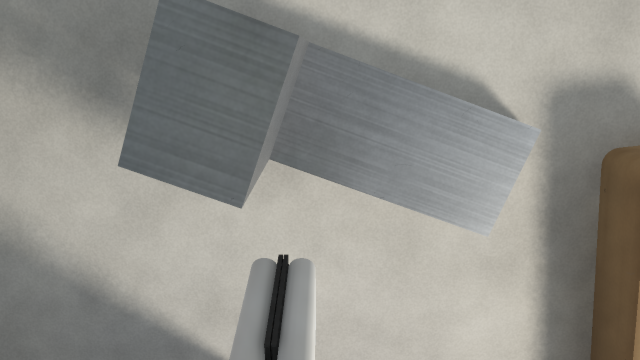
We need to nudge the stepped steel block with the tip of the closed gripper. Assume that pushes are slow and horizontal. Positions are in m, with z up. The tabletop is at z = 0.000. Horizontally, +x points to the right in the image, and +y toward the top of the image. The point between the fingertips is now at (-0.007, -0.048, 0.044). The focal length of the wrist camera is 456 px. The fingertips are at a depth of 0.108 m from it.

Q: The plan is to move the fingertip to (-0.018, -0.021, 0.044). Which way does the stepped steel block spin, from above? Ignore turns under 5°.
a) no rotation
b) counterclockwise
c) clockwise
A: c

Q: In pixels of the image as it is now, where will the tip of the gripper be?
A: (234, 176)

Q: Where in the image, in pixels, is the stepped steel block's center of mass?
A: (310, 113)
